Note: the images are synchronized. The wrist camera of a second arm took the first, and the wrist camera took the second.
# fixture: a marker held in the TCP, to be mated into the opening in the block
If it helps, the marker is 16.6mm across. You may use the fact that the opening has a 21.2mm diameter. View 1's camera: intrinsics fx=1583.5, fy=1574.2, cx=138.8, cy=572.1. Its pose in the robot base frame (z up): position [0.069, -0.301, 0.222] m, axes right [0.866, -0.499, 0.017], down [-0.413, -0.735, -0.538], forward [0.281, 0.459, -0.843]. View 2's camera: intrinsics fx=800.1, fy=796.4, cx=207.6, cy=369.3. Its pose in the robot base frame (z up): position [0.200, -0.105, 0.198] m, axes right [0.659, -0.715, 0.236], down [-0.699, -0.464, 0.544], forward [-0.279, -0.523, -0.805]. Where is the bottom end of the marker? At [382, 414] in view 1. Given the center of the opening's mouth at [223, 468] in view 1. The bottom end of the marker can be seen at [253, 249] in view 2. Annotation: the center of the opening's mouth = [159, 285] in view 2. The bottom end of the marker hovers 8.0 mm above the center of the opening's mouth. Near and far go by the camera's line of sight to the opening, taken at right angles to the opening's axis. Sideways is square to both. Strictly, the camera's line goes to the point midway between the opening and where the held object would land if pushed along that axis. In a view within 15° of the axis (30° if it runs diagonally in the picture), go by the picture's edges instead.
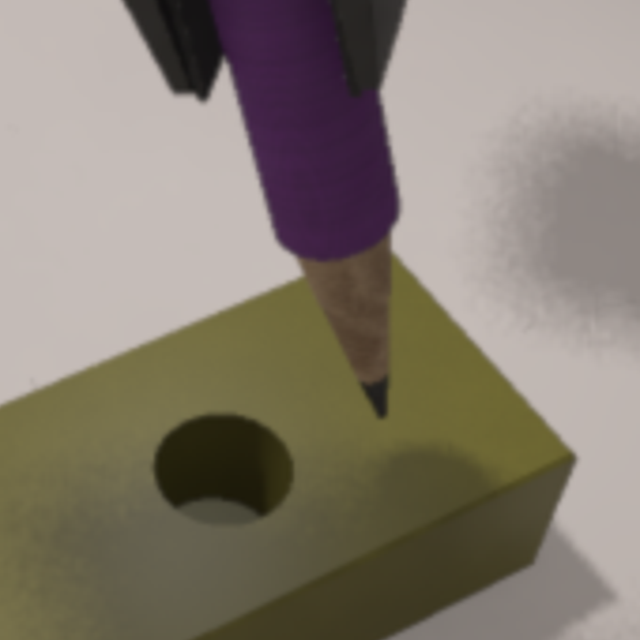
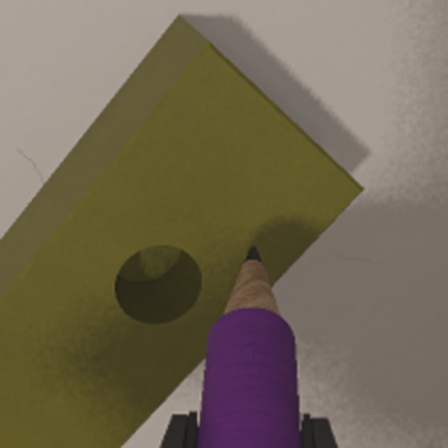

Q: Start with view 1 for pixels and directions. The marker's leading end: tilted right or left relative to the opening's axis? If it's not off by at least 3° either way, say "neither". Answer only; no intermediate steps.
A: Right
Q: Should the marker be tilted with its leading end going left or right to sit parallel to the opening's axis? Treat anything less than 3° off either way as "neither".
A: Left
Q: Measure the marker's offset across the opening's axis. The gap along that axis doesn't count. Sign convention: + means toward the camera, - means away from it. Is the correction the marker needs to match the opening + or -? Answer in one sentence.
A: The correction is +.
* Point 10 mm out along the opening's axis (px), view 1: [227, 427]
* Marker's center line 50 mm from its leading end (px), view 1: [321, 151]
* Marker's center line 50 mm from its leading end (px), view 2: [250, 377]
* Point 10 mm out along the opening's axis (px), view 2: [167, 305]
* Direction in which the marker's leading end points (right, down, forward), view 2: [0.06, -0.58, 0.81]
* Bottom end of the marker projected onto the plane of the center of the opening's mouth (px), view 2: [243, 235]
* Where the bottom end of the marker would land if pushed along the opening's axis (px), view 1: [374, 447]
